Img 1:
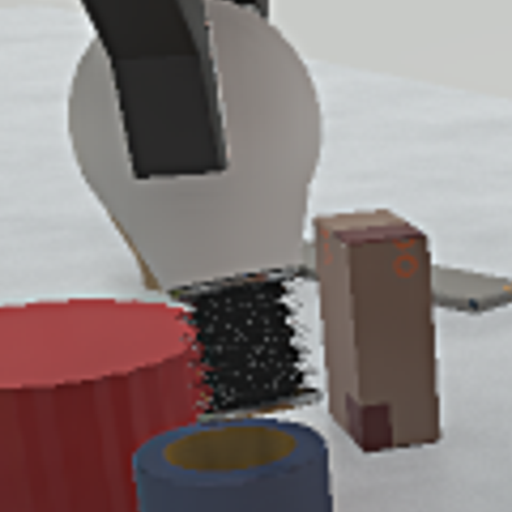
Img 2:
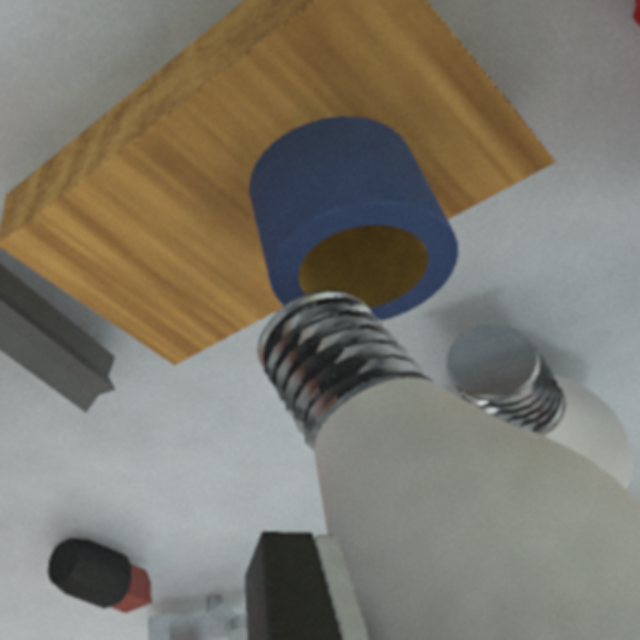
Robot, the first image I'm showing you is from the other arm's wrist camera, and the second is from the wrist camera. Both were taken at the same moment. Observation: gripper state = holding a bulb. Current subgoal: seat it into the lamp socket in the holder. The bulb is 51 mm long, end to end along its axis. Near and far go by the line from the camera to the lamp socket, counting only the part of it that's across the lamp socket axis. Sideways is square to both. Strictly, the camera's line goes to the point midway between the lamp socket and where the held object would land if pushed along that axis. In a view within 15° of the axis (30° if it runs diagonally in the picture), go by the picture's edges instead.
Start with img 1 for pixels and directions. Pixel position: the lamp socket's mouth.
(230, 448)

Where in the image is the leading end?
(262, 412)

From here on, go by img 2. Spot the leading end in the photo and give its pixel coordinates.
(310, 334)

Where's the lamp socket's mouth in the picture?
(362, 269)

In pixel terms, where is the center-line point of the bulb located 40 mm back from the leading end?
(523, 626)

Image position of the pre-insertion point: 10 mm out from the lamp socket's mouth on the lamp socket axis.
(382, 325)

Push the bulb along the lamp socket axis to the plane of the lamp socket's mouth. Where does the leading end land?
(300, 295)

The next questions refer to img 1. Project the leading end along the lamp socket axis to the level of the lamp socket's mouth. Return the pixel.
(268, 465)

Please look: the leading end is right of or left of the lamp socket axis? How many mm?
right, 5 mm

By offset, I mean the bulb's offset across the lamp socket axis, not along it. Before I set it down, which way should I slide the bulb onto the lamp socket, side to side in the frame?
Left

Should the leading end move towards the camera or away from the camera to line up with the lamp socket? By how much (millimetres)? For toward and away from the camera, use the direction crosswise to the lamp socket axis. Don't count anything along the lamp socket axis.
away, 8 mm

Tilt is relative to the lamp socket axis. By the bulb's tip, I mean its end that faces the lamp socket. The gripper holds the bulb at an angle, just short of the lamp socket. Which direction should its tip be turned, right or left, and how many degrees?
Left, 7 degrees

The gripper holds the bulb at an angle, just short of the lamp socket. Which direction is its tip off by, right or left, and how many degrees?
Right, 7 degrees

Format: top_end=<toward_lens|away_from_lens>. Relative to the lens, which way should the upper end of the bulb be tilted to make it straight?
top_end=toward_lens

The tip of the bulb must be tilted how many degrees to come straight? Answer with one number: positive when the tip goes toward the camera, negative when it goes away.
-16°

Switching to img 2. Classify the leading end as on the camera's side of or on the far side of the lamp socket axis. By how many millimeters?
far side, 2 mm

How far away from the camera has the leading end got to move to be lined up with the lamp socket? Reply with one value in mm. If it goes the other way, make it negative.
-2
